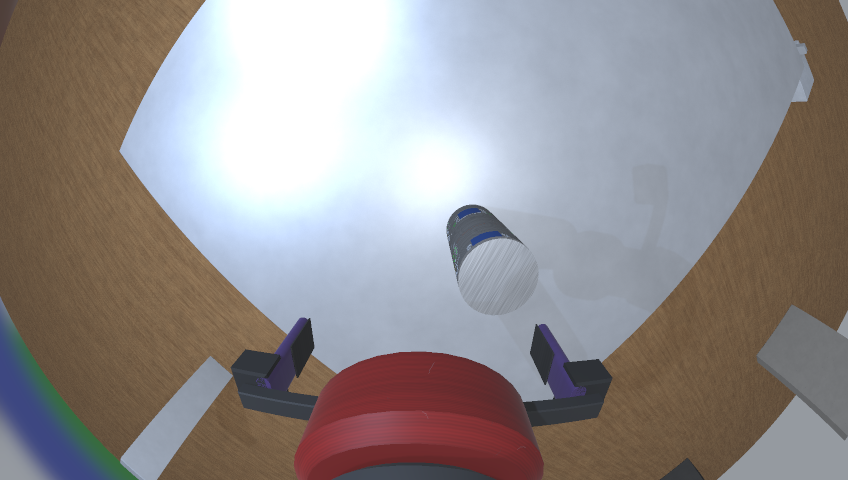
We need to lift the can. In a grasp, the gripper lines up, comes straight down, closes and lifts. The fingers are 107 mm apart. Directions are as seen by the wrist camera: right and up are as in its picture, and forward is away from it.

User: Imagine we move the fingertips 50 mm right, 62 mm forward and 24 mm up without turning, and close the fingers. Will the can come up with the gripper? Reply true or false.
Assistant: true

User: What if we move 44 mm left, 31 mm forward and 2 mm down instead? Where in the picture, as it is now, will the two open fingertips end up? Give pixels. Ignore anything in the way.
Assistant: (263, 316) and (439, 328)

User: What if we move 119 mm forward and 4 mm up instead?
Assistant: (359, 289) and (486, 292)

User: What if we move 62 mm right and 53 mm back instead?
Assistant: (450, 385) and (701, 355)

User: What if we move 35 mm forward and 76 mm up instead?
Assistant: (330, 187) and (515, 192)
